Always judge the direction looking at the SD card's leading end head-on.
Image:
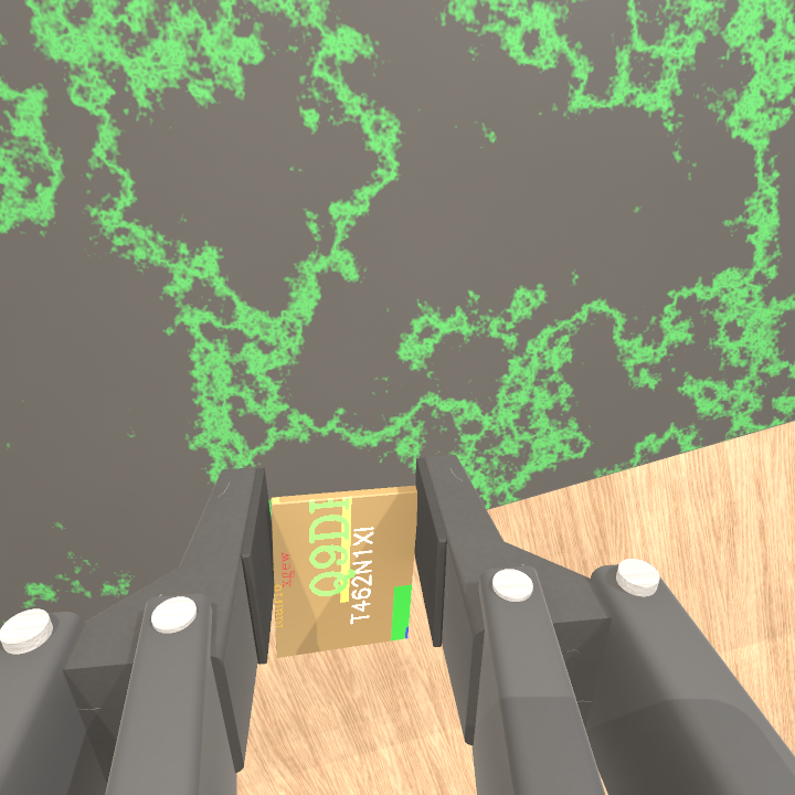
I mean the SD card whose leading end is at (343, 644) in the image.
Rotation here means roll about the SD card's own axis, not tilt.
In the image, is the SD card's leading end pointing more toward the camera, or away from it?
Away

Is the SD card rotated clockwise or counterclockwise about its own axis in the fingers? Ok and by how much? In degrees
7 degrees clockwise
